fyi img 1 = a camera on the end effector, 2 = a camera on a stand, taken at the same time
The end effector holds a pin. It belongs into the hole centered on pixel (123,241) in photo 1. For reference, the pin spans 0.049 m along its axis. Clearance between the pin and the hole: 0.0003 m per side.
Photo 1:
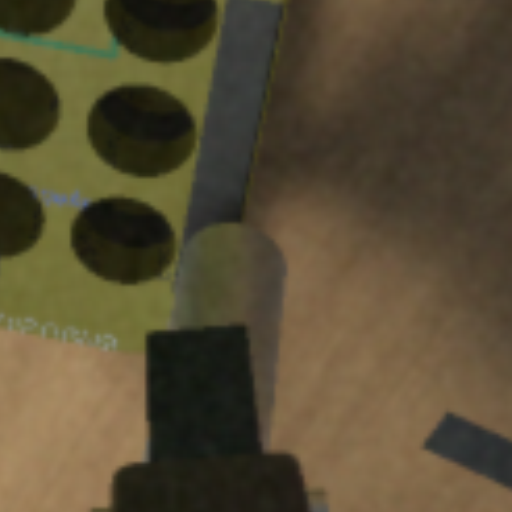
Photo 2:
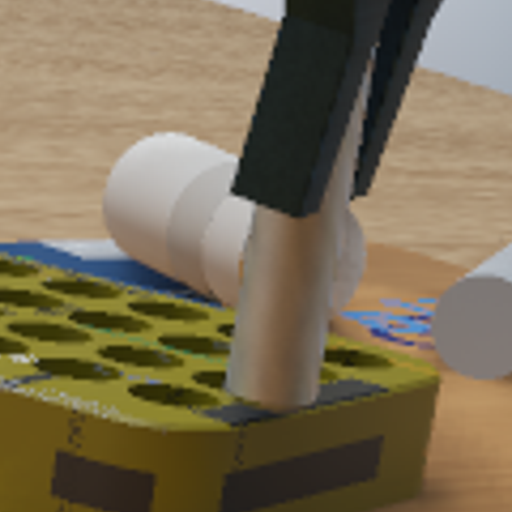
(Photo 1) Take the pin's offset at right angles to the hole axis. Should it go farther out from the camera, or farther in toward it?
Farther out from the camera, 2.3 mm.
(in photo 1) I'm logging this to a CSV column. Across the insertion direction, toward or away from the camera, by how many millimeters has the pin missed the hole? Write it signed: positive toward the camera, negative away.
2.3
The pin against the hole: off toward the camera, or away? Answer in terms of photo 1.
toward the camera
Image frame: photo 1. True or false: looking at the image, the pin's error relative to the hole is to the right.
True
